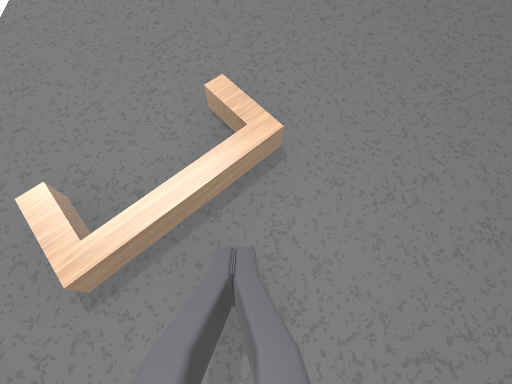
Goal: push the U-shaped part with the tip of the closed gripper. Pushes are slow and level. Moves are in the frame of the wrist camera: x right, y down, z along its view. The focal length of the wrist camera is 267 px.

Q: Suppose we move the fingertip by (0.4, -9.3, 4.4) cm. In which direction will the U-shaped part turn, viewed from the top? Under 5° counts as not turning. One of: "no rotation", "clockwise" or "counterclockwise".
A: counterclockwise

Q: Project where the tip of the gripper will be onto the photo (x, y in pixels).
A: (246, 112)

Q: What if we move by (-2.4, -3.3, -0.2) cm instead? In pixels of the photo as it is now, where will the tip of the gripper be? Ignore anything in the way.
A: (188, 201)

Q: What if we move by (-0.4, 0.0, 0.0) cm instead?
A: (228, 262)

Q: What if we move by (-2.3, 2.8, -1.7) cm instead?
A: (183, 333)
